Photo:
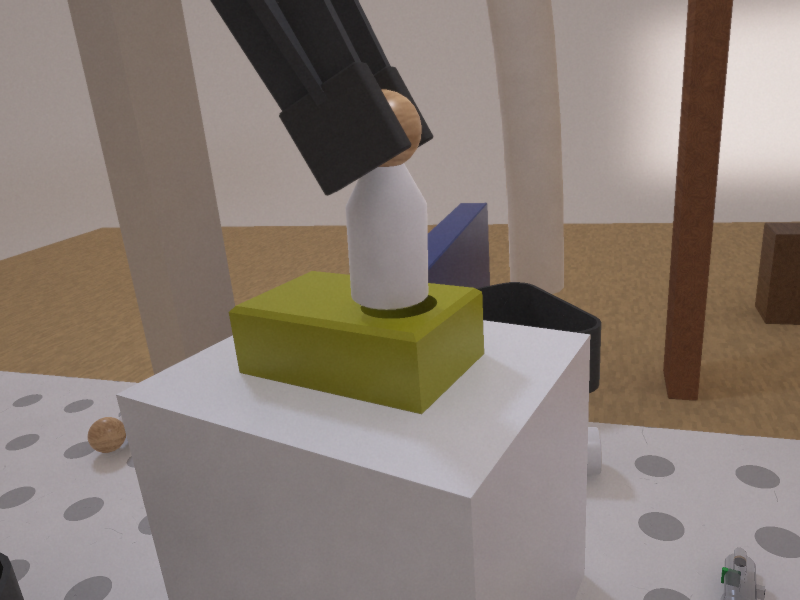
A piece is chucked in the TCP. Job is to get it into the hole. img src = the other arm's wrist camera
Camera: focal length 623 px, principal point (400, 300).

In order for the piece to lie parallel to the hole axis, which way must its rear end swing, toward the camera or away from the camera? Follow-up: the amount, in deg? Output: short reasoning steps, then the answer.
If it were straight, the piece would be seen about 71° from end-on
It's seen about 68° from end-on
Its rear end leans 71 - 68 = 3° toward the camera, so its leading end points away from the camera
Answer: Away, 3°
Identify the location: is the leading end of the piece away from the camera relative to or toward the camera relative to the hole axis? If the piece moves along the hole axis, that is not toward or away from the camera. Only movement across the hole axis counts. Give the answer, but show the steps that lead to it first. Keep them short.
Leading end at (389, 294), hole at (398, 304)
Gap along the axis ≈ 4.4 mm
Pushed straight in, it lands at (391, 308)
Its miss has a component of 3.2 px toward the camera
Scale that way ≈ 1.11 px/mm
Offset = 3.2 / 1.11 = 2.9 mm
Answer: Toward
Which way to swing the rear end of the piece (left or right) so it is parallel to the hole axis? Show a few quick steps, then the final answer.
Leading end at (389, 294)
50 mm back along its center line: (383, 124)
If it were straight, that would be at (374, 123)
The difference has a component of 8.4 px right
At about 3.66 px/mm, that's 8.4 / 3.66 = 2.3 mm
Its rear end leans asin(2.3 / 50) = 3° that way, so its leading end points left
Answer: Left
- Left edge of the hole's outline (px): (360, 307)
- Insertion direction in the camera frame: [0.08, 0.94, 0.33]
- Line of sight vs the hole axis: 70°
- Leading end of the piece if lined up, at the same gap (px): (397, 291)
